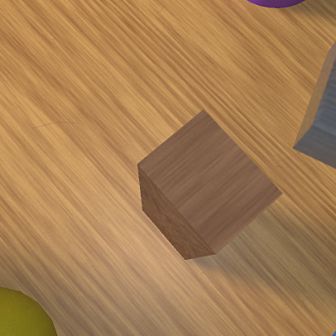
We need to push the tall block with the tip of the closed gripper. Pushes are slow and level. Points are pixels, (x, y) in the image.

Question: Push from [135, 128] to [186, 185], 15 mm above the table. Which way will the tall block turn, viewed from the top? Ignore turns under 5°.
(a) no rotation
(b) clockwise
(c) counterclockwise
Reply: b
